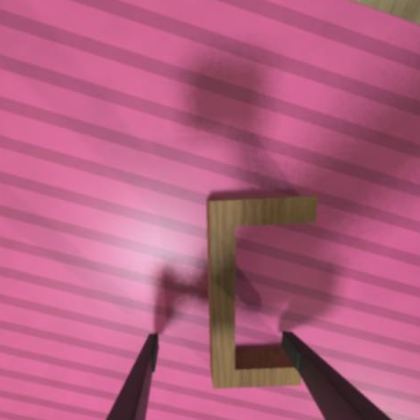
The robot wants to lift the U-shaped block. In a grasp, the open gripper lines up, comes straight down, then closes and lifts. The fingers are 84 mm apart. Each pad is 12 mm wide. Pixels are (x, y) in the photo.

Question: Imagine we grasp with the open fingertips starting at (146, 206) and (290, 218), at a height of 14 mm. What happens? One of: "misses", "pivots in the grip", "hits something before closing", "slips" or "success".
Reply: hits something before closing
